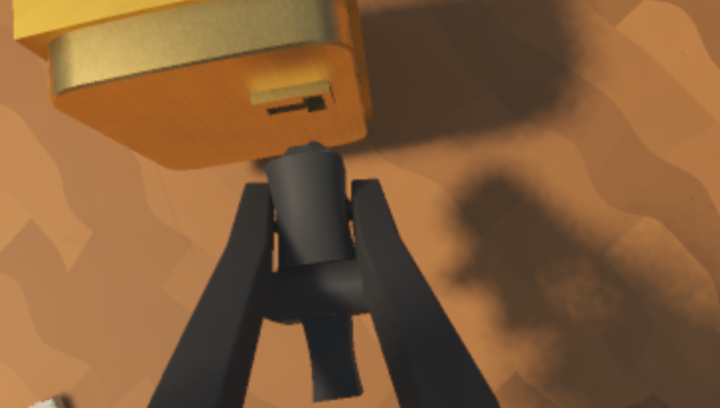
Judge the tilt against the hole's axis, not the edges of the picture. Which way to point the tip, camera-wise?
Toward the camera.

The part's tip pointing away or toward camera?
away

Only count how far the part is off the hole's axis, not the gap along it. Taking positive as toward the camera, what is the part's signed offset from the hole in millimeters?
-5.1 mm

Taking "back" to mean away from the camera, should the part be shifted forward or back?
forward

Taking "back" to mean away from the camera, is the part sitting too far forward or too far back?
too far back
